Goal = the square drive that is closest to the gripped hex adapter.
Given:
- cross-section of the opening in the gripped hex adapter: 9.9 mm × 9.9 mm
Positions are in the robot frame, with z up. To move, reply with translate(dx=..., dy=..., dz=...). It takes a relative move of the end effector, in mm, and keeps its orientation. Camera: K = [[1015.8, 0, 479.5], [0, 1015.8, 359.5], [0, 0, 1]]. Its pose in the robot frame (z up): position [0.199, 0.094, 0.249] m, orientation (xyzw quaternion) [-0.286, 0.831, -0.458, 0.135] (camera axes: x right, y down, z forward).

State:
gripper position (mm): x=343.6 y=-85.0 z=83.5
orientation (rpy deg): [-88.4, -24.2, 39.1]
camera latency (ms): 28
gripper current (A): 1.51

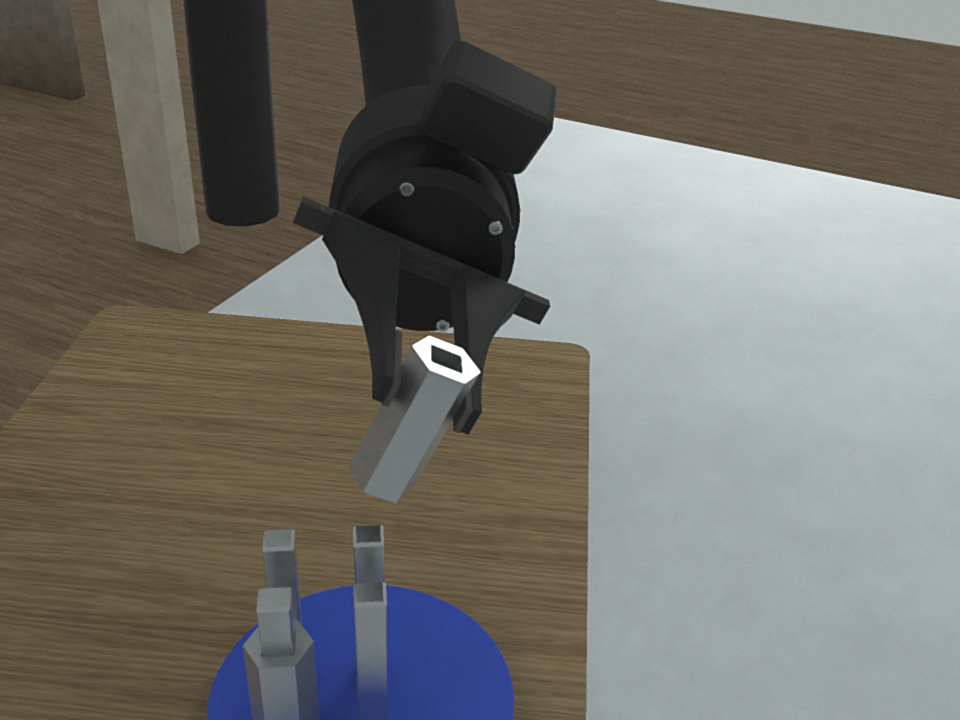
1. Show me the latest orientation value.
[-88.4, -24.2, 39.1]
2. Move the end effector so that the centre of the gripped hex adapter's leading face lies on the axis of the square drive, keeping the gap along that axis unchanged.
translate(dx=4.2, dy=1.3, dz=0.0)
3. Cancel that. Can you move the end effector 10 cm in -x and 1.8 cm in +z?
translate(dx=-100.0, dy=0.0, dz=18.0)
